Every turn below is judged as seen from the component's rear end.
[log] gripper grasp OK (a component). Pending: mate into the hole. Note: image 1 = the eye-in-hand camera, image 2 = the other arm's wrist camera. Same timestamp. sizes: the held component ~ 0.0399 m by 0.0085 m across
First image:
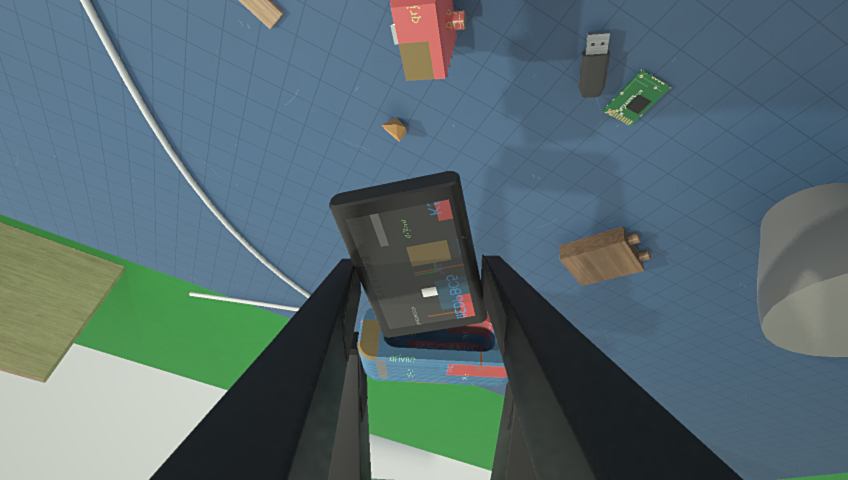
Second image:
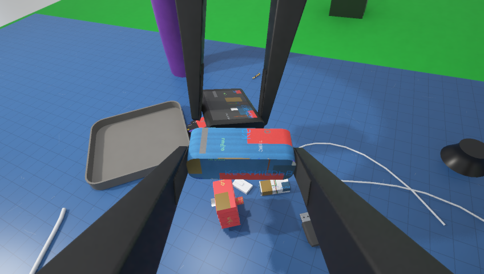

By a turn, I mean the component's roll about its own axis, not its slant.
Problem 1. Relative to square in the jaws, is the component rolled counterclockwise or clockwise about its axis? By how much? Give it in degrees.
Clockwise, 2°
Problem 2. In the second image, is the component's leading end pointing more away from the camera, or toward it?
Toward
